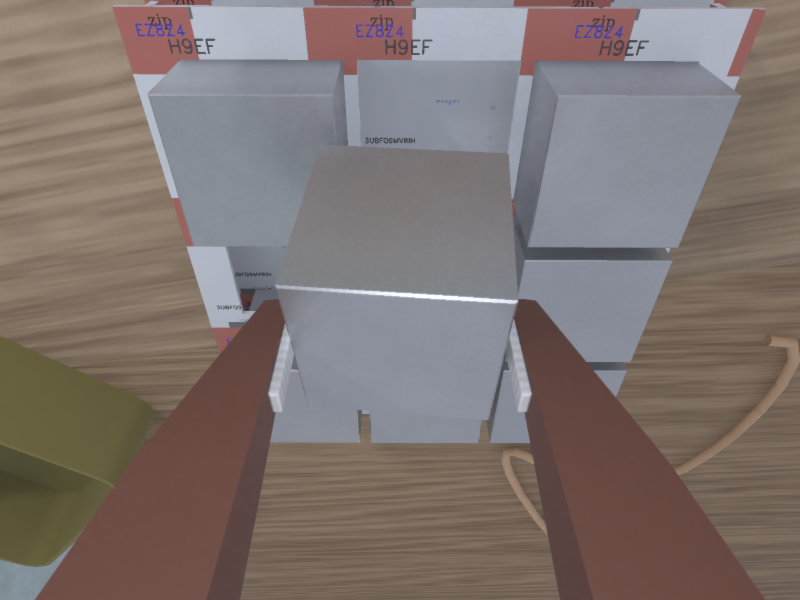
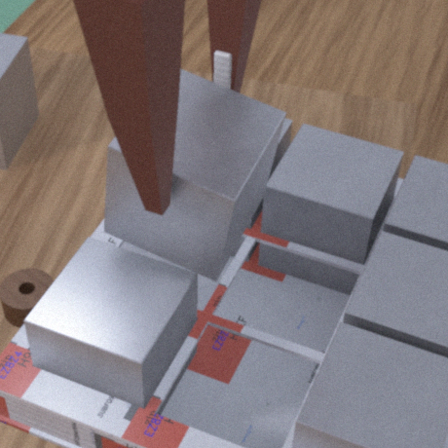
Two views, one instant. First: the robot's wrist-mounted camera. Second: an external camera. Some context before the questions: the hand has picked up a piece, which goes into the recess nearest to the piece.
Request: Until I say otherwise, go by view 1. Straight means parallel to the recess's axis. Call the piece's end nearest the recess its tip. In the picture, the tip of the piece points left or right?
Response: right
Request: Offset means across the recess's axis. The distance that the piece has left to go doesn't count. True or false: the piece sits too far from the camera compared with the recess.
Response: True
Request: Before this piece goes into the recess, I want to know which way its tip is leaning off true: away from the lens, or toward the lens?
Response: Toward the lens
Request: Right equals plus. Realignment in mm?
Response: 9.3 mm
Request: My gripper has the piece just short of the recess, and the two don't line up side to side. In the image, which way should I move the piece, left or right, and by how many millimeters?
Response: Right, 9.3 mm
